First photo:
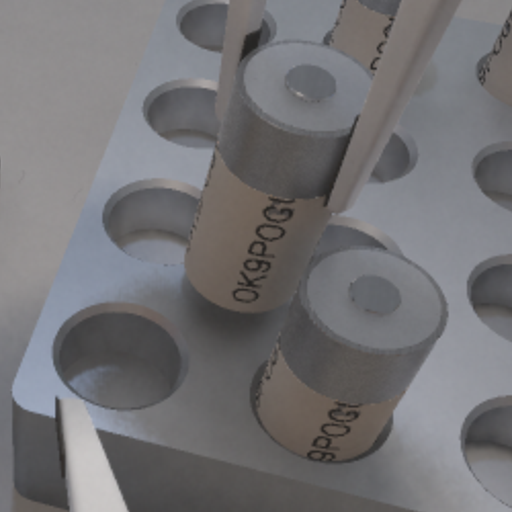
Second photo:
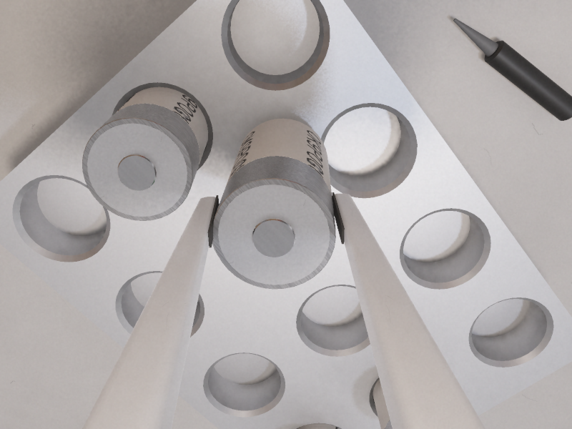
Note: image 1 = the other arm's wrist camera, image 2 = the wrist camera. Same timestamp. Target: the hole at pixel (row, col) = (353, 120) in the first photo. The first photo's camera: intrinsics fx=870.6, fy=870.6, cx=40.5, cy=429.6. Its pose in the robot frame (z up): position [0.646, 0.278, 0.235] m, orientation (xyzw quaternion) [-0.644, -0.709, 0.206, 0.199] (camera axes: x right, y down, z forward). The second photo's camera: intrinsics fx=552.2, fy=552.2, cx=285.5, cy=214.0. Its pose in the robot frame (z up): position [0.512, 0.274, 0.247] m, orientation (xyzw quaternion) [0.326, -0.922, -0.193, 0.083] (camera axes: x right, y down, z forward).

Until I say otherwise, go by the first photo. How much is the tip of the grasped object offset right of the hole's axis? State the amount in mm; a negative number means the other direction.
27.1
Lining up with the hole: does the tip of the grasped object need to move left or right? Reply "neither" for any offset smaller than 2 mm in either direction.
Left
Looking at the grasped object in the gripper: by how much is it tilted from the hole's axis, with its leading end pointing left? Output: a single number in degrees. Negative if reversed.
3
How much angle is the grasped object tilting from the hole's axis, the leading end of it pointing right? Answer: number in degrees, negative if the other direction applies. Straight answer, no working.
-3
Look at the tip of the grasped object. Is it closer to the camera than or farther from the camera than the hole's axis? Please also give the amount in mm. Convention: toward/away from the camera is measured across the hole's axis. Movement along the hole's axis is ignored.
34.3 mm farther
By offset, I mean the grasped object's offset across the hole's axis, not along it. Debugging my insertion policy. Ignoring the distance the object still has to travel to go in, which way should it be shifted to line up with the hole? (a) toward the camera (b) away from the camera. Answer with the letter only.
a
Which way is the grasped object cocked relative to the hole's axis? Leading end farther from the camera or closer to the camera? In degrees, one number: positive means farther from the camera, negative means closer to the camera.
2
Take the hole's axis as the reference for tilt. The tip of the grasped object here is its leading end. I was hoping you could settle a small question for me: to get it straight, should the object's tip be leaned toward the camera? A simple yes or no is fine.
Yes
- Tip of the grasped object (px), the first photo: x=241, y=267
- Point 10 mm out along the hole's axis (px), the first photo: x=124, y=330
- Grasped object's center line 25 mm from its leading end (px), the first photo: x=265, y=203
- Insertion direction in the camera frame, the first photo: [-0.02, 0.55, 0.84]
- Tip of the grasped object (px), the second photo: x=282, y=162
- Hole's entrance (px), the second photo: x=275, y=35
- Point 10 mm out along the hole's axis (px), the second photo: x=276, y=39
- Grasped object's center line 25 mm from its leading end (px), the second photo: x=279, y=187
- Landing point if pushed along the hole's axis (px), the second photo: x=282, y=156
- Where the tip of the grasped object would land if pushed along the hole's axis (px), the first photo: x=236, y=283
